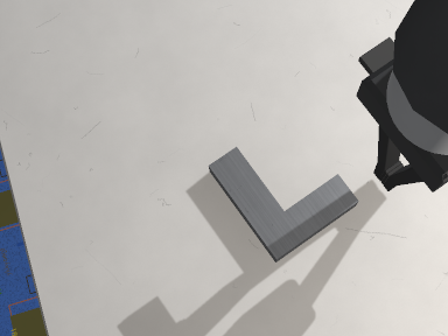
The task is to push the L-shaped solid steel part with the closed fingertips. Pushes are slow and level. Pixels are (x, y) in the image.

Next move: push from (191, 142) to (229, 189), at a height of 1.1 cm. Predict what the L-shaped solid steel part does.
It slides, and turns counterclockwise by about 10° (seen from above).
